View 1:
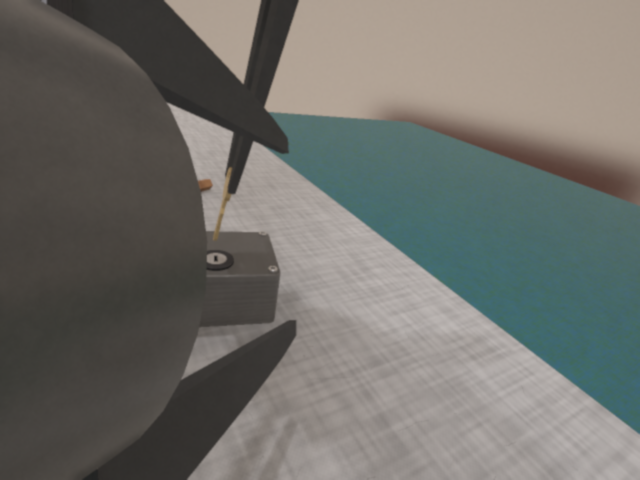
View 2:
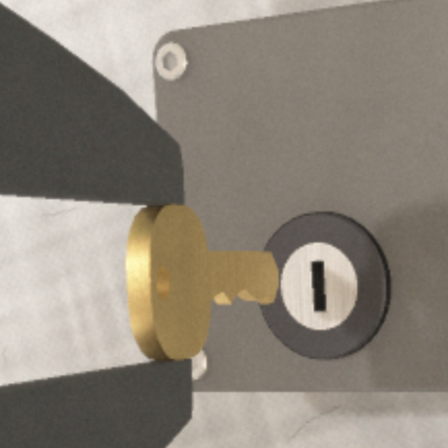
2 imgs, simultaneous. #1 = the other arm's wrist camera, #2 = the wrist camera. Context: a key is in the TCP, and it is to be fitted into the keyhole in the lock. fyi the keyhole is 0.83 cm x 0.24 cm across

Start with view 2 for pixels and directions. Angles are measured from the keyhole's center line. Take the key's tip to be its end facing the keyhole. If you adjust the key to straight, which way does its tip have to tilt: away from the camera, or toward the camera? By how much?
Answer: Toward the camera, 11.2 degrees
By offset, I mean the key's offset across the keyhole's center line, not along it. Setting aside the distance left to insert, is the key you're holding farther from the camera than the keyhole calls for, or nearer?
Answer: Farther
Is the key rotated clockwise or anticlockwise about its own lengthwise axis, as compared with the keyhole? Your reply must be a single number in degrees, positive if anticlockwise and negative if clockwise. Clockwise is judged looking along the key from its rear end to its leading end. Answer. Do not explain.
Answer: -0.3
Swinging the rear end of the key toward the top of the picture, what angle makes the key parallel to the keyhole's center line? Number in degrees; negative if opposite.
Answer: -1.4
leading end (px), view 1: x=214, y=239
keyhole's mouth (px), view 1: x=215, y=258
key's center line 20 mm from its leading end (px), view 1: x=221, y=212
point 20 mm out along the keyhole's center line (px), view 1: x=216, y=232
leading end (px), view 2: x=272, y=278
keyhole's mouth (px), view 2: x=318, y=286
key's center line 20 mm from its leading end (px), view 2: x=225, y=280
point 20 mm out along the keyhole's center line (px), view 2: x=255, y=295
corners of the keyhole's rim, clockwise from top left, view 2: x=310, y=261, x=323, y=260, x=326, y=311, x=313, y=312
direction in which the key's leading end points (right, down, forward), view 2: [0.31, -0.03, 0.95]
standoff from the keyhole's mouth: 13 mm
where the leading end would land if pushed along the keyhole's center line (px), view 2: x=312, y=273
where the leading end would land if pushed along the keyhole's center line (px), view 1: x=214, y=256
